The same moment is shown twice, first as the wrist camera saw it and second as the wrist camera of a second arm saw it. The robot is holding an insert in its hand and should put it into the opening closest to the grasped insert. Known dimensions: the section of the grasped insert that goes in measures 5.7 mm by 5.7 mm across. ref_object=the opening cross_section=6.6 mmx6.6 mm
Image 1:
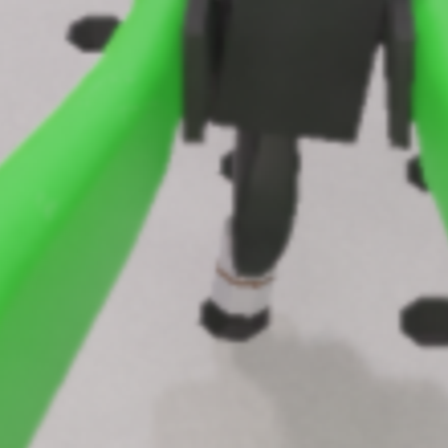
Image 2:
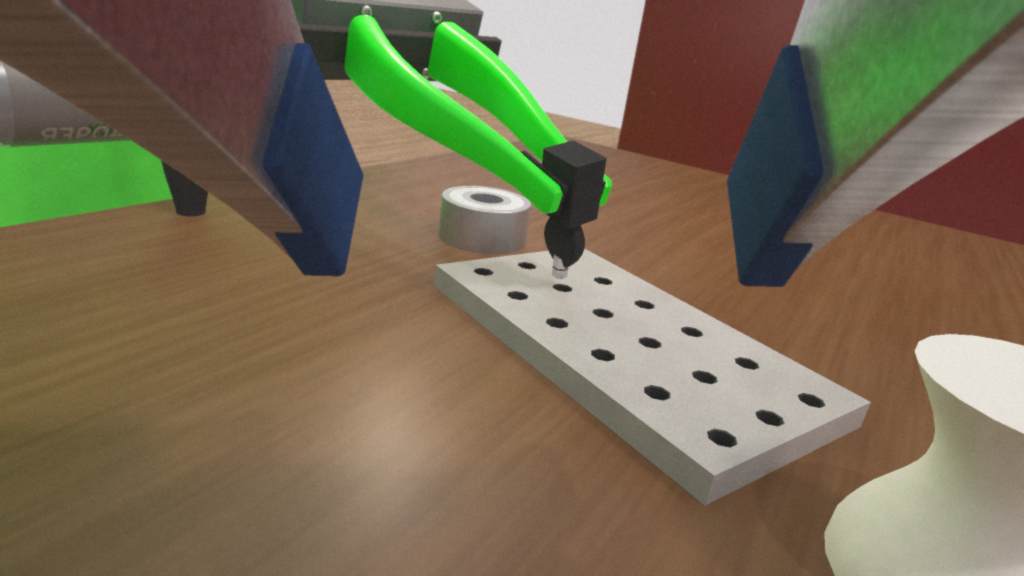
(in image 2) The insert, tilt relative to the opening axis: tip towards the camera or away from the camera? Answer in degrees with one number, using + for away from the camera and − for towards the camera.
13
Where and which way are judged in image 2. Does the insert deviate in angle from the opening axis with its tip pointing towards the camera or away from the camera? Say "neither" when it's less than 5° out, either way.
away
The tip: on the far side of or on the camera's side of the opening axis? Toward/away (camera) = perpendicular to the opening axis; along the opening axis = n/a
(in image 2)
far side
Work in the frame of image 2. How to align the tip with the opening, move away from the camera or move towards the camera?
towards
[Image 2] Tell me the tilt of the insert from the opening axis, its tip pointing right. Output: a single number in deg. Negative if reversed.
2
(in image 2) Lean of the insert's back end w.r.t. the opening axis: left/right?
left
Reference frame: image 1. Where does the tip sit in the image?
[239, 296]
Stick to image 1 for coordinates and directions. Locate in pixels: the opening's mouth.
[235, 314]
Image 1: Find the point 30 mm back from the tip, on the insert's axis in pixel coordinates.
[291, 41]
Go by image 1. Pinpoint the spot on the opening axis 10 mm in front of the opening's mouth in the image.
[231, 244]
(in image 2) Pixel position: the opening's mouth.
[562, 287]
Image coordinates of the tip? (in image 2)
[559, 274]
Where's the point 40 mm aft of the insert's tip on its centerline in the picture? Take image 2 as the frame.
[572, 174]
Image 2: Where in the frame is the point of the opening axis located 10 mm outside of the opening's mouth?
[566, 262]
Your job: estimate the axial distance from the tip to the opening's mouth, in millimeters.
4.7 mm
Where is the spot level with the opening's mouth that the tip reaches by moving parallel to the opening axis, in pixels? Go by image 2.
[557, 286]
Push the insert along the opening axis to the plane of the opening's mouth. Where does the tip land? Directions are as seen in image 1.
[241, 328]
